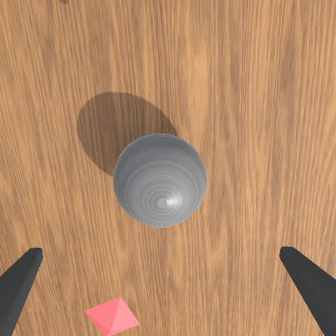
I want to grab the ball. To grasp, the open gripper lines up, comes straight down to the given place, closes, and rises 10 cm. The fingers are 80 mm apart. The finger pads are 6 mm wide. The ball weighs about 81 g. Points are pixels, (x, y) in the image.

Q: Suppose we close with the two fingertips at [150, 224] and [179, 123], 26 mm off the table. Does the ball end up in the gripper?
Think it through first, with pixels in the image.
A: Way in: clear.
The fingers overlap it by 38 mm from their tips.
Width at the pads: 63 mm
Once gripped, the pads press on it about 10° from head-on.
Weight: about 81 g
Center of mass: [159, 179], 4 mm horizontally from the middle of where it's gripped
The pads can hold that.
Answer: Yes.
